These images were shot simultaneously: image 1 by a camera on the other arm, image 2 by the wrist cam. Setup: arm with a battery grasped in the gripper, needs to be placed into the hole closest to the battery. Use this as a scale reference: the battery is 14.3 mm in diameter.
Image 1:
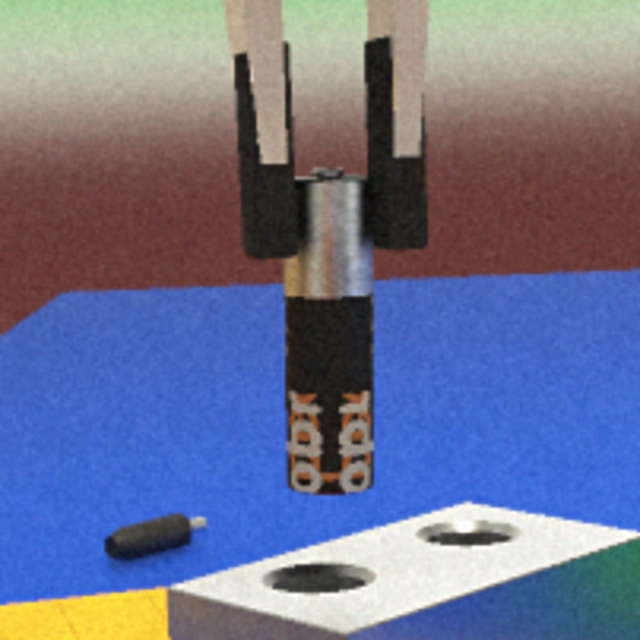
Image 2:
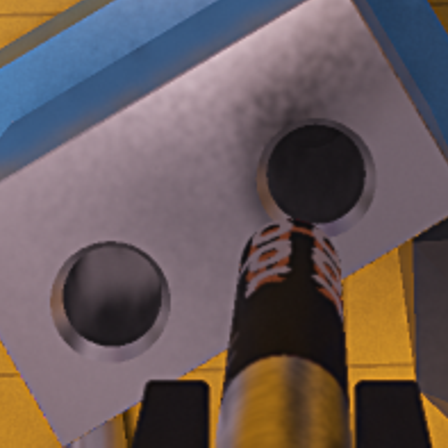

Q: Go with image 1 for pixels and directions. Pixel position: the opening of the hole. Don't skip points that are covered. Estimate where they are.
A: x=318, y=577
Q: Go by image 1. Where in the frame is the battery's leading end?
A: x=330, y=486
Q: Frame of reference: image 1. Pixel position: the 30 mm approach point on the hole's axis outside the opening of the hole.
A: x=312, y=395
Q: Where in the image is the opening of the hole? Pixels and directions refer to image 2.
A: x=316, y=178
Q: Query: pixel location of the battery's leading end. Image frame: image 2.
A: x=290, y=268
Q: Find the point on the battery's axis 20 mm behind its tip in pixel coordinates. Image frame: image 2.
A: x=287, y=355
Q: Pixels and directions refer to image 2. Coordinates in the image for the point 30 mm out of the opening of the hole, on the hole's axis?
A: x=325, y=282
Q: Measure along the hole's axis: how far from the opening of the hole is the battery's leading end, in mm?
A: 13.4 mm
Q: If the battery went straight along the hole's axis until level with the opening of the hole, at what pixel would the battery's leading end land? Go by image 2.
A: x=289, y=223
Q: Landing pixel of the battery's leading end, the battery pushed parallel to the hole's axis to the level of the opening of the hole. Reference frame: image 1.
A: x=333, y=565
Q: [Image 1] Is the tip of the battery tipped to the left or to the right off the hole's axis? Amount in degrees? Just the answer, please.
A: 1° left
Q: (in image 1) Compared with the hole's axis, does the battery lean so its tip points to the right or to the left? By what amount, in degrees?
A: 1° left
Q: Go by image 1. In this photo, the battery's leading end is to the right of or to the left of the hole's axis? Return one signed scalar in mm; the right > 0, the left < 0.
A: 2.4
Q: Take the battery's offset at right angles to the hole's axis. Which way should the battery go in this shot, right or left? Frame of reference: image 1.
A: It should go left.
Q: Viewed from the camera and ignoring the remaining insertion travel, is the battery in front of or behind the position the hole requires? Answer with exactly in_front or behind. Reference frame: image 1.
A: behind
